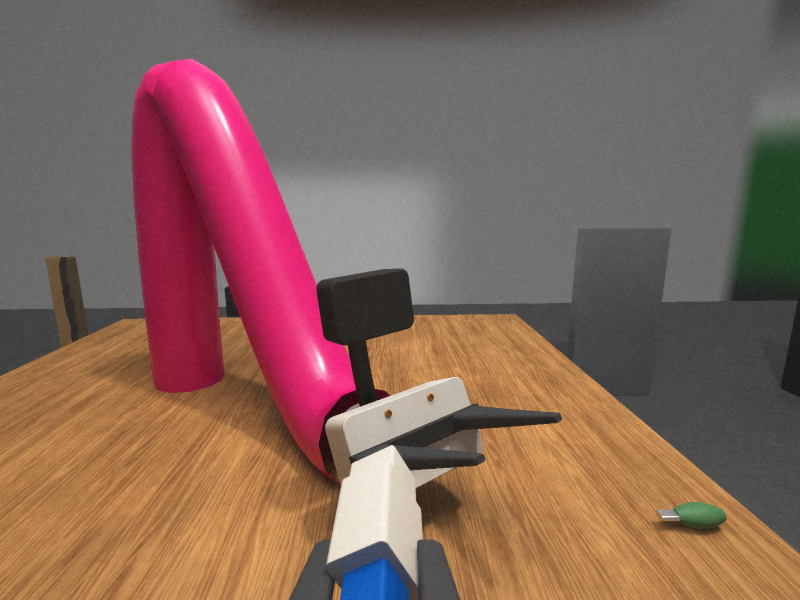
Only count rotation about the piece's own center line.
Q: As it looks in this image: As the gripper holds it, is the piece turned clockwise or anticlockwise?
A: anticlockwise

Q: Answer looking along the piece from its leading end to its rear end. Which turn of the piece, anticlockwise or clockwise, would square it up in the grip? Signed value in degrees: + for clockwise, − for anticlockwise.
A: -28
